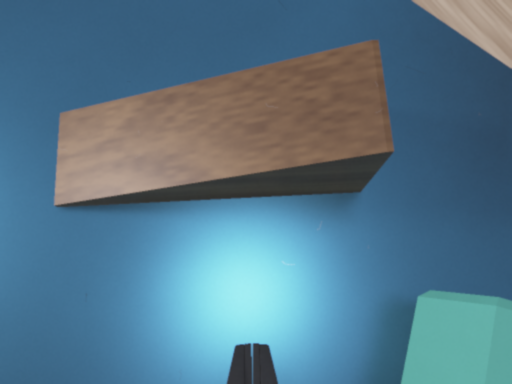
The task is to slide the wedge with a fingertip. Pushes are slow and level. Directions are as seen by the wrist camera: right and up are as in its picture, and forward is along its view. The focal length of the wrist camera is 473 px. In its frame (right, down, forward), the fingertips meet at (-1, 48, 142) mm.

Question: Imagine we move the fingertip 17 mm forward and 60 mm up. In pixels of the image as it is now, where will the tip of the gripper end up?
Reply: (252, 154)

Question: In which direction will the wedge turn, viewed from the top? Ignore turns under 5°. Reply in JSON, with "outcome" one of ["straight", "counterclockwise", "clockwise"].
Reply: {"outcome": "straight"}

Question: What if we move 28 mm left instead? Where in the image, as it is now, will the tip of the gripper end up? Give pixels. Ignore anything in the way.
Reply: (157, 351)

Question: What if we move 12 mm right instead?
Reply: (291, 351)
